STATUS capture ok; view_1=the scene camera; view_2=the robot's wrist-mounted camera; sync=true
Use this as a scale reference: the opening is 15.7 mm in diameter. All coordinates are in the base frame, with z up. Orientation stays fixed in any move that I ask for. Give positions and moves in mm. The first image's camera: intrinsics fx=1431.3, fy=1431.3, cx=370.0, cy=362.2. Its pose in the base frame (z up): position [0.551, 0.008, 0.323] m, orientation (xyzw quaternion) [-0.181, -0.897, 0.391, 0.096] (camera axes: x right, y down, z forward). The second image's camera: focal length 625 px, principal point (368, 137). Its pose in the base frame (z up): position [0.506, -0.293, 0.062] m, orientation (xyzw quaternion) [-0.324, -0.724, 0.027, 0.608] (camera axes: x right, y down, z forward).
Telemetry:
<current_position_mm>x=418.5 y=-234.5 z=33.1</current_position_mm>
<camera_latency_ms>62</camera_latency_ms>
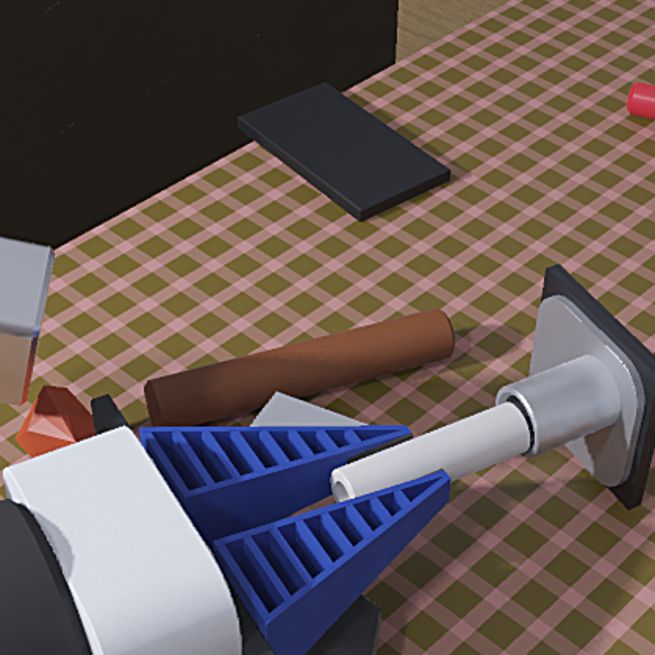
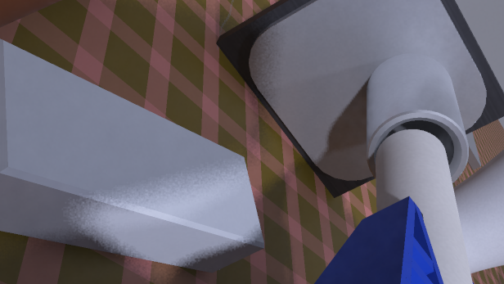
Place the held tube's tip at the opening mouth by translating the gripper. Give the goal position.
x=418.4 y=-234.6 z=34.8
